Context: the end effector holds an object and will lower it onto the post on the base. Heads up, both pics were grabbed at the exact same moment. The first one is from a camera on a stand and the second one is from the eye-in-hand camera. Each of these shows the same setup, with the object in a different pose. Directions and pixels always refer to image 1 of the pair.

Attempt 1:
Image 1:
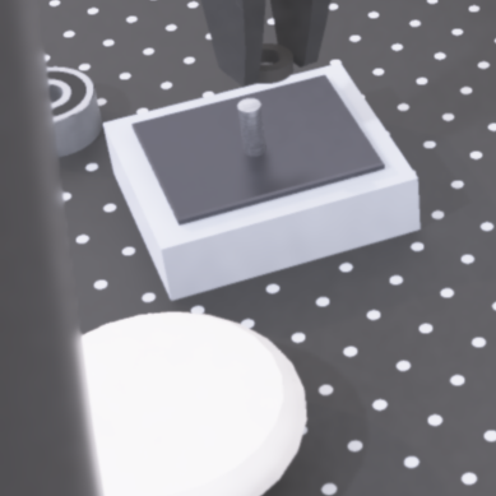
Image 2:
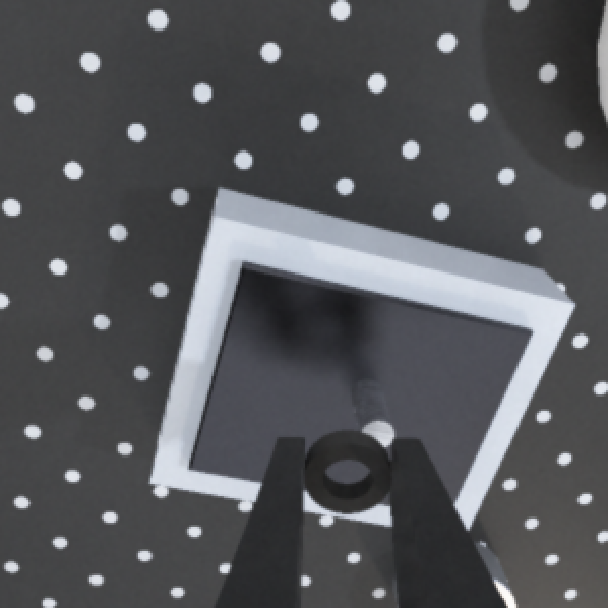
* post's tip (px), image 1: (249, 105)
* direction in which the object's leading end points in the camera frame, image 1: [-0.04, 0.74, 0.67]

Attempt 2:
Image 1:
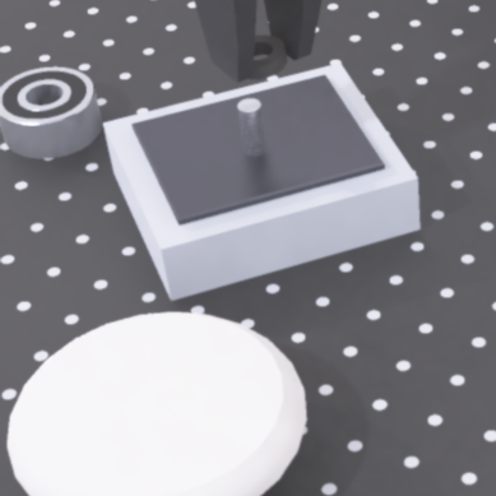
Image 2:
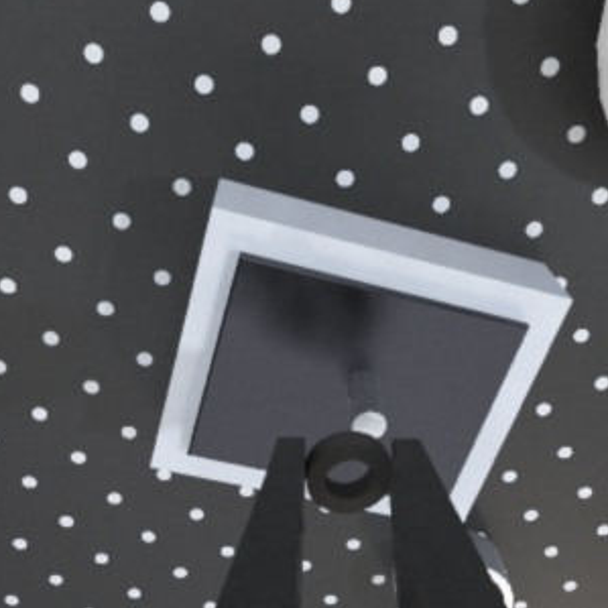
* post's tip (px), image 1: (249, 105)
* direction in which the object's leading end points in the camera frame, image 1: [0.08, 0.68, 0.73]
